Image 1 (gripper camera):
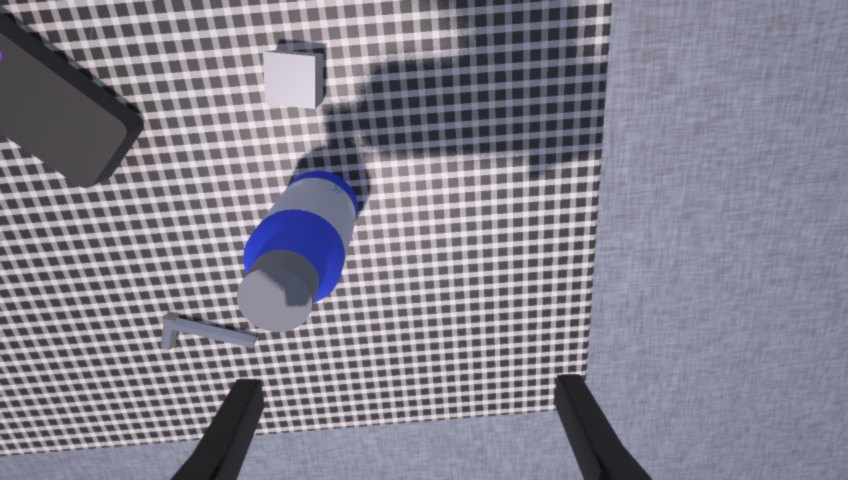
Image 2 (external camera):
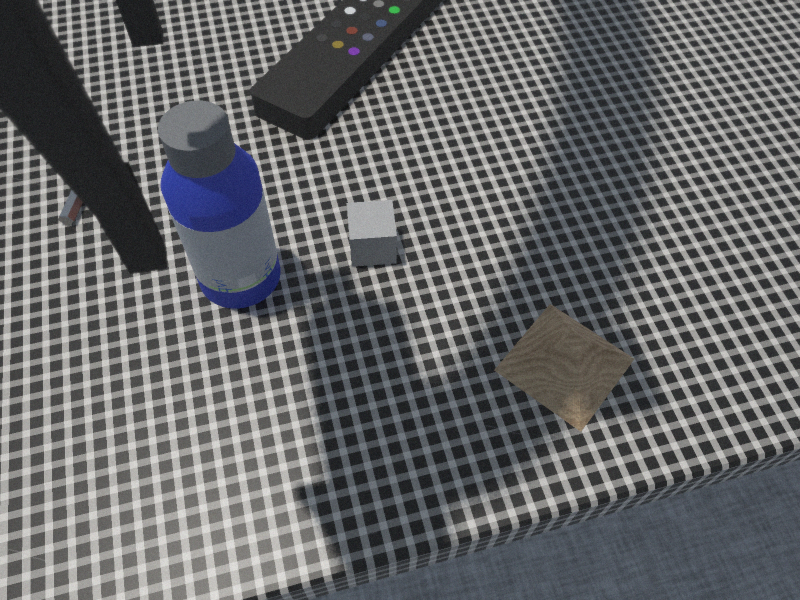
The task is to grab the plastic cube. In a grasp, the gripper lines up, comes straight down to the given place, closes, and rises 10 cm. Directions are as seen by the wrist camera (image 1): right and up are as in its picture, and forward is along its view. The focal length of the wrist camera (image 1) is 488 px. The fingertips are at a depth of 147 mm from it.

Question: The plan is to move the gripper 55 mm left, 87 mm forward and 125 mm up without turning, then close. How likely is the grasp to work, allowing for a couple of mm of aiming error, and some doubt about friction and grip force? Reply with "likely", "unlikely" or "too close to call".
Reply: likely

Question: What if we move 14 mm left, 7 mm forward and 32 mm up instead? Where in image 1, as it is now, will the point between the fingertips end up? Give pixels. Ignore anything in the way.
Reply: (366, 282)

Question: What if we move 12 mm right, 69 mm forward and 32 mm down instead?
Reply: (442, 414)
